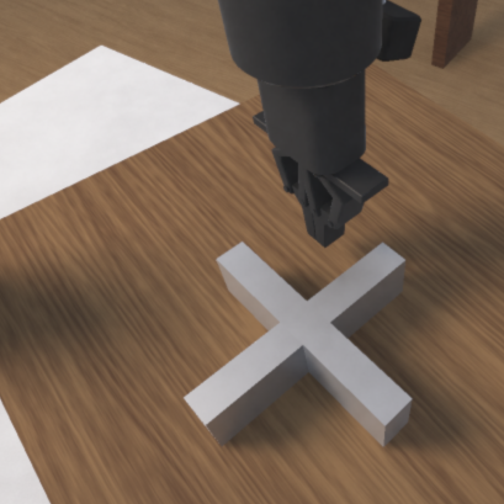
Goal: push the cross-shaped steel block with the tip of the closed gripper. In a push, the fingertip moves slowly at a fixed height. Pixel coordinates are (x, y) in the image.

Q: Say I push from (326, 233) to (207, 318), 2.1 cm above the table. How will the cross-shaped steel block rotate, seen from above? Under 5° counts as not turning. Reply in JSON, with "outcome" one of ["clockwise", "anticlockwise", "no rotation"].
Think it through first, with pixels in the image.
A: In the image, it goes mostly left.
The center of mass is at (307, 337).
The push's line passes above the center of mass.
Pushing left, above the center of mass, turns it counterclockwise.
Answer: {"outcome": "anticlockwise"}
